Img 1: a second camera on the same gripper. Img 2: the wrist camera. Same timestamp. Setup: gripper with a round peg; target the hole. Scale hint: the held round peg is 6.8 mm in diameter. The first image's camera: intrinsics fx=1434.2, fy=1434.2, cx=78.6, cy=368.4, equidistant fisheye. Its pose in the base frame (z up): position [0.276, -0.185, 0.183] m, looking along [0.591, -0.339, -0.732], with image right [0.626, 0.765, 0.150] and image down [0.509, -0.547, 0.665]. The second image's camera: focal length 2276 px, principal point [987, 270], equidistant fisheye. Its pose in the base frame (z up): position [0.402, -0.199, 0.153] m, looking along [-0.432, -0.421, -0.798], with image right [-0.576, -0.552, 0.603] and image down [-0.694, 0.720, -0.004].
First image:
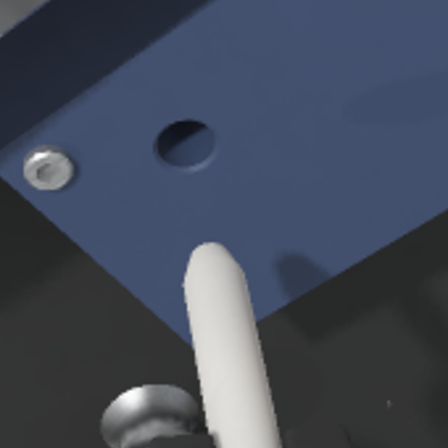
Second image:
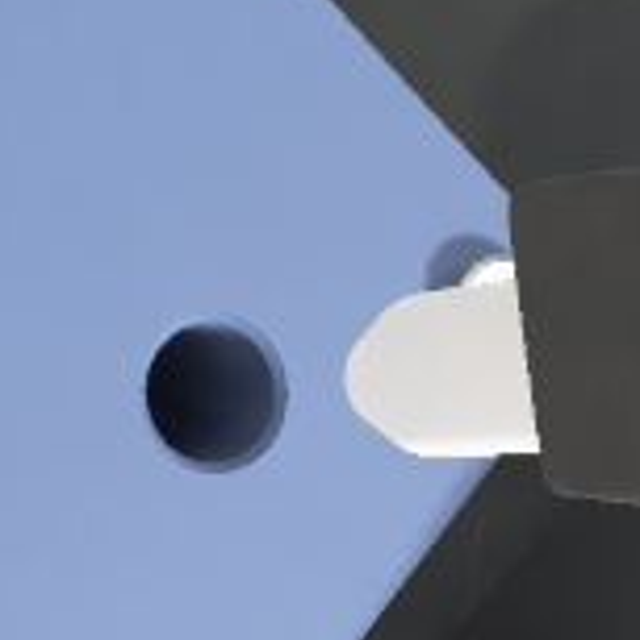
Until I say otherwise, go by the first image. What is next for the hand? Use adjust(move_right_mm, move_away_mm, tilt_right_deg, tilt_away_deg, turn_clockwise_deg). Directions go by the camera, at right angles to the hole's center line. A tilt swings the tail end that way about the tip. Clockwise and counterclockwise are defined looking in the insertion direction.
adjust(-0.1, 0.1, 0, 0, 0)
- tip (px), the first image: [209, 257]
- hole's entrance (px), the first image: [186, 146]
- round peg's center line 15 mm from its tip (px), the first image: [228, 353]
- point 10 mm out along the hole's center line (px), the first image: [197, 198]
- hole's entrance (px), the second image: [214, 392]
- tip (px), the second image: [389, 378]
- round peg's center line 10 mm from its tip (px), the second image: [502, 367]
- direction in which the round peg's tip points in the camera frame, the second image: [-0.66, 0.08, 0.75]
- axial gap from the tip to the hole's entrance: 21 mm
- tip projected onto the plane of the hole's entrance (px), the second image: [213, 395]
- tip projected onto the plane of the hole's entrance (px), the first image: [187, 145]

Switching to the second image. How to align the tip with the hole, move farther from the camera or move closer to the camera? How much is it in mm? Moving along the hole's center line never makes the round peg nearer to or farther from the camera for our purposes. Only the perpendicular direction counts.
0 mm
